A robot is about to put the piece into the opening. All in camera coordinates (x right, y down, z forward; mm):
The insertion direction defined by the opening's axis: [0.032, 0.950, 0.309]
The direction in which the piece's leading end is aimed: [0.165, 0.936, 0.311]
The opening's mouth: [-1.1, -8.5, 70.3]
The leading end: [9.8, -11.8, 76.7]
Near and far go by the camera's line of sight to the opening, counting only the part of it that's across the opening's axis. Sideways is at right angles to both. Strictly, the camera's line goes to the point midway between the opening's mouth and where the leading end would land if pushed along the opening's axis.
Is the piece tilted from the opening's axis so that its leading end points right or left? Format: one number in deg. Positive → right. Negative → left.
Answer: 8

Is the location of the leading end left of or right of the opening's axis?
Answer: Right

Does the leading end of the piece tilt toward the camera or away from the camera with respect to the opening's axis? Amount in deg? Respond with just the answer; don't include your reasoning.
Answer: 1 degree away

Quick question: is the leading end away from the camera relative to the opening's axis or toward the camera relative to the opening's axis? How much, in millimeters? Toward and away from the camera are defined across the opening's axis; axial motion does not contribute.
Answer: 7.7 mm away
